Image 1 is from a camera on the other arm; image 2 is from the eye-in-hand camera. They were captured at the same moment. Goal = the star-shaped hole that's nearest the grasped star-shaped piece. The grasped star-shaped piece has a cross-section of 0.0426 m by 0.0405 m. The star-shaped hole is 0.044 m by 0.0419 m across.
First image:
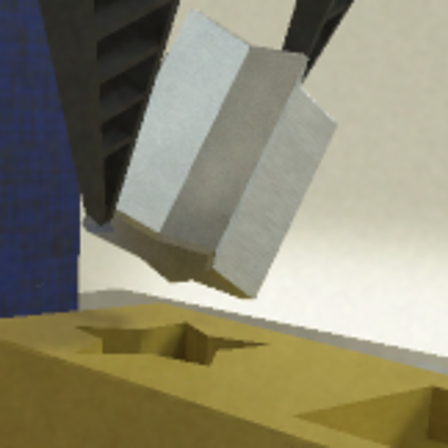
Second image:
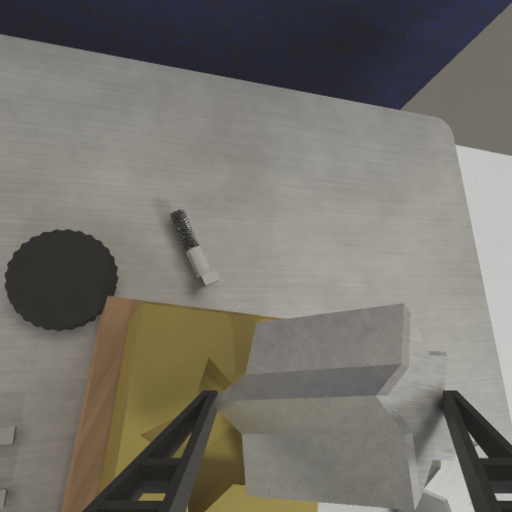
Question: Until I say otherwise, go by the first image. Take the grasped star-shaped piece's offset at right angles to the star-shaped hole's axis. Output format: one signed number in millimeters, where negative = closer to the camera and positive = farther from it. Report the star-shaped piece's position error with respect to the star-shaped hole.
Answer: 10
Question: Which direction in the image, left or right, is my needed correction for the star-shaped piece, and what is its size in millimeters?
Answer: Right, 1 mm
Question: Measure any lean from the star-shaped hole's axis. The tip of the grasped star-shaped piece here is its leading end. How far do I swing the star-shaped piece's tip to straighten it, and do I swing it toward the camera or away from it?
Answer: 22.8°, away from the camera
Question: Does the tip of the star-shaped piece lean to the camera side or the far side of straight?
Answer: It leans to the camera side, by 22.8°.
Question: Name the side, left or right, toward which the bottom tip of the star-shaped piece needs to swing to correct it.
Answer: right
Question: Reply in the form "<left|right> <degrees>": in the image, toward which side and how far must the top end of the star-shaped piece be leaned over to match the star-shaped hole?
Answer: left 22.9
